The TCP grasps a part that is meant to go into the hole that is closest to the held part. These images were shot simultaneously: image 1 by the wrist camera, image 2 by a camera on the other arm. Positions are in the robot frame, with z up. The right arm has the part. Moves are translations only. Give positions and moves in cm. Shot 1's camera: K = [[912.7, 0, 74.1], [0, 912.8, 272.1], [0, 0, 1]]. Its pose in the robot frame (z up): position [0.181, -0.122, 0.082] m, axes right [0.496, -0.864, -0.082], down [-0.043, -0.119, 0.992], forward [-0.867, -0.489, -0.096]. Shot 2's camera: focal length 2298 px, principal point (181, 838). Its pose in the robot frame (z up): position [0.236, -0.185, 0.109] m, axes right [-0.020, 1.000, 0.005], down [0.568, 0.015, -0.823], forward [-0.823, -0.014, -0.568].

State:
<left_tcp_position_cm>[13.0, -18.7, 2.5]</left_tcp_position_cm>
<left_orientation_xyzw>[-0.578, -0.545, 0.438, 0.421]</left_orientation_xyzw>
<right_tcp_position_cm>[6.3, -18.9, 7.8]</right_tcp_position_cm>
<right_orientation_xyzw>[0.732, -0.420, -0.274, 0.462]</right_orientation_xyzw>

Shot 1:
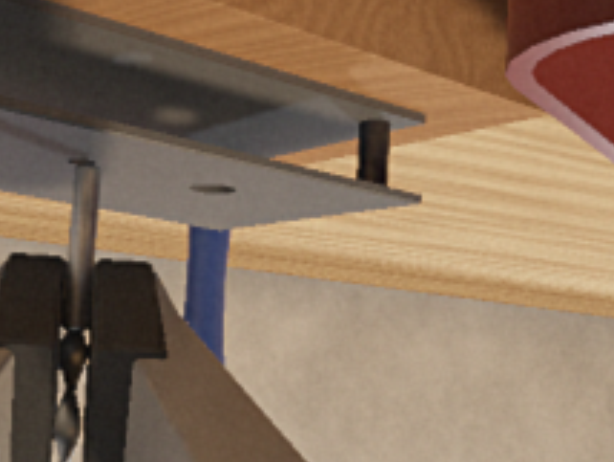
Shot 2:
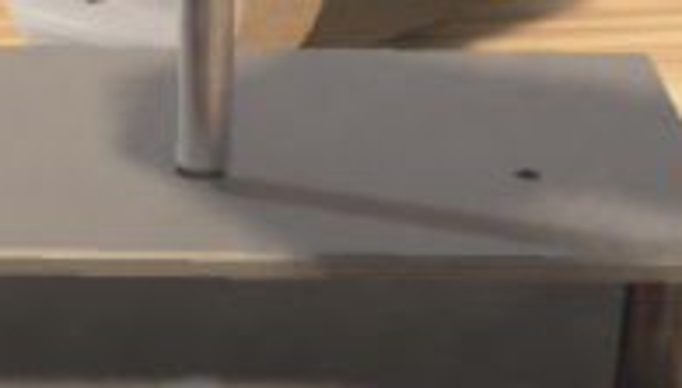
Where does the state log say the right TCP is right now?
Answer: [6.3, -18.9, 7.8]
